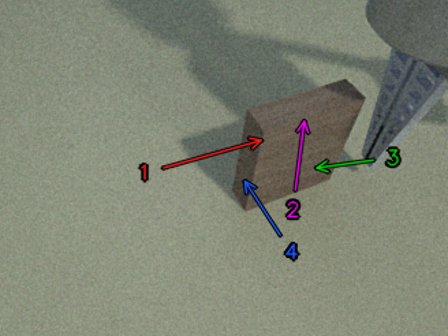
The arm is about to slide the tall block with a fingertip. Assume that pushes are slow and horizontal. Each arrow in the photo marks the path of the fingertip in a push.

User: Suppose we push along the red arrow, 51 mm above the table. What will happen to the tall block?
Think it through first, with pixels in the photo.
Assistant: The push goes from [163, 168] to [261, 140].
In the photo, it goes mostly right.
The center of mass is at [292, 148]. Projected to the push's height, it's at [298, 129].
The push's line passes through the center of mass.
Pushing right, through the center of mass, slides it with almost no turn.
Answer: It slides along with almost no turn.
